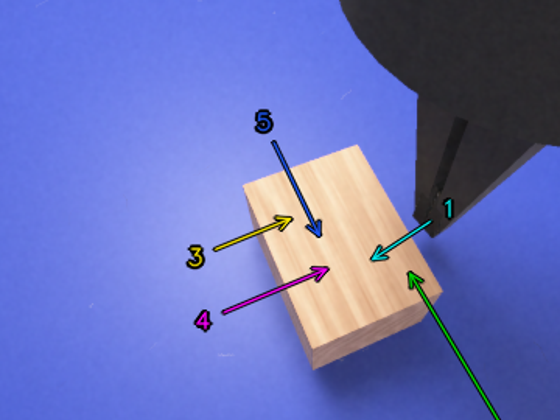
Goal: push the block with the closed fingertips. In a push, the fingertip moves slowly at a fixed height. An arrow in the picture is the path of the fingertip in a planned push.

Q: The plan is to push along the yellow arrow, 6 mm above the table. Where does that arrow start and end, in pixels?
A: From (215, 249) to (290, 218)

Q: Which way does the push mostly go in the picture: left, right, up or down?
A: right

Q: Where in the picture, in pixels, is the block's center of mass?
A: (335, 256)

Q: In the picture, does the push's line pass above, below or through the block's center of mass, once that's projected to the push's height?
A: Above it

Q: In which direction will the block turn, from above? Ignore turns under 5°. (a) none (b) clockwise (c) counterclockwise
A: b
